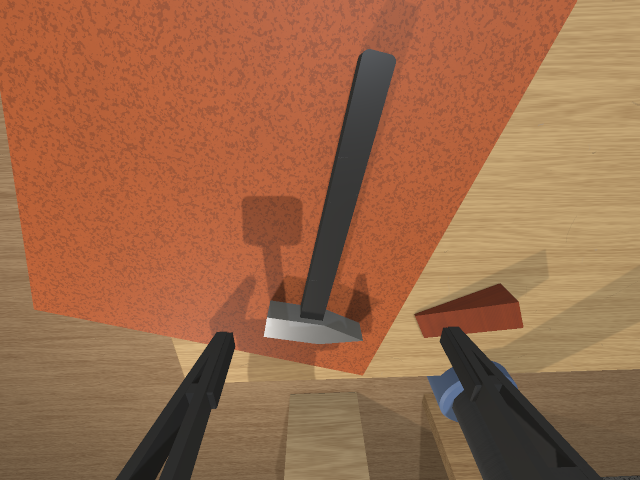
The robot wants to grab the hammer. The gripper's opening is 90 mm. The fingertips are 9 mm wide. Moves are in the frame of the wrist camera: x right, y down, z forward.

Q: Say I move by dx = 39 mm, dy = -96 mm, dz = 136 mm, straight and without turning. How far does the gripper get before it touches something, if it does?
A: About 141 mm
